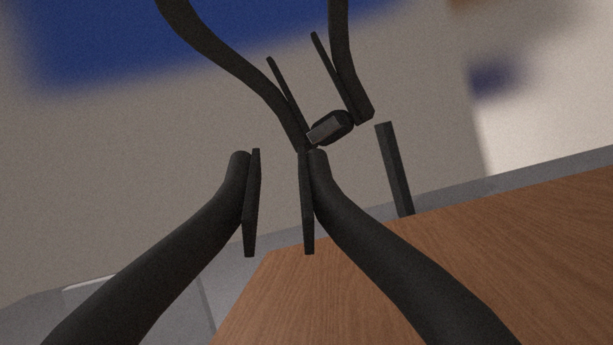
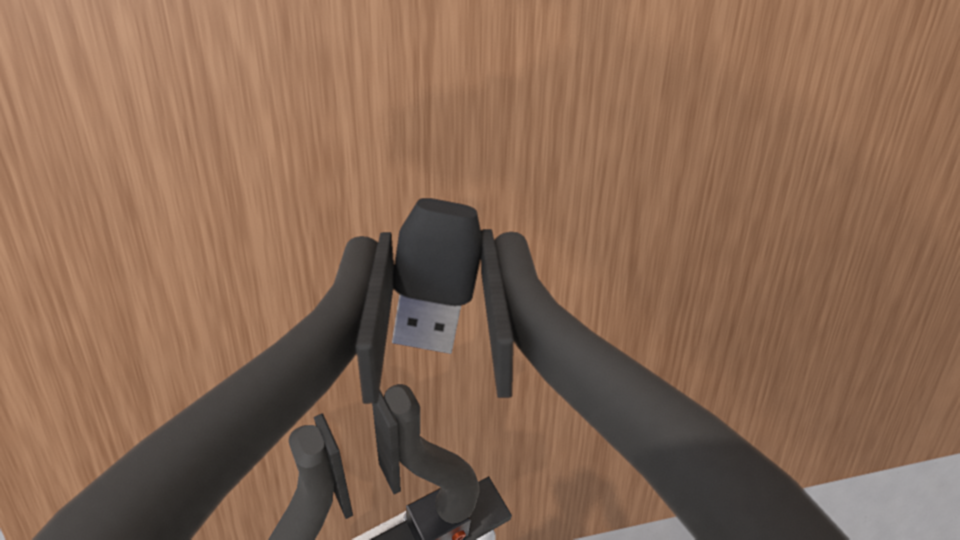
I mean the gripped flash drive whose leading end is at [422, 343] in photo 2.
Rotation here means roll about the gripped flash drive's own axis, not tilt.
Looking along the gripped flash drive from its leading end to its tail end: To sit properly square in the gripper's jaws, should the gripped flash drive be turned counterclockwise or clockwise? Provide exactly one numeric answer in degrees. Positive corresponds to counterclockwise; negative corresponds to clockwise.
-5
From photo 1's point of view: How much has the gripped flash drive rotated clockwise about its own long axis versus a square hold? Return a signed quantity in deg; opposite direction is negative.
-5
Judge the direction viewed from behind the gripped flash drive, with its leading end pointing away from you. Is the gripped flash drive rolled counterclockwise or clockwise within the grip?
Clockwise
